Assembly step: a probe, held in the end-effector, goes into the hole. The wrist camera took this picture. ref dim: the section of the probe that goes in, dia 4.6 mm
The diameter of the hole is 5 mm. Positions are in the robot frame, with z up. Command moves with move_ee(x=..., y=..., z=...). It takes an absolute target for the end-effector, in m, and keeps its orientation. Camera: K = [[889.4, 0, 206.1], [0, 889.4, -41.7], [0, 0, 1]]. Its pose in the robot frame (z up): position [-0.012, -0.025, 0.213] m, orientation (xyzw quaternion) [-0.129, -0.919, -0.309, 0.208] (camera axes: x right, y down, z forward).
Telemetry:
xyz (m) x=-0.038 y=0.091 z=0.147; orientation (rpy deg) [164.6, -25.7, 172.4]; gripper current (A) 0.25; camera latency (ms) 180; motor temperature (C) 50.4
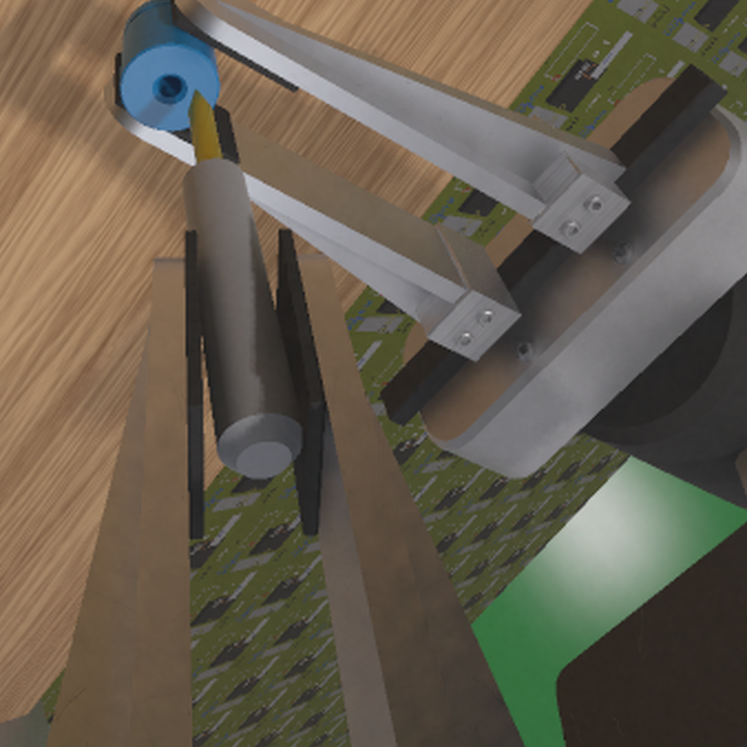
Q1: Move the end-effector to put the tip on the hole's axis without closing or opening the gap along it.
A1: move_ee(x=-0.033, y=0.093, z=0.146)
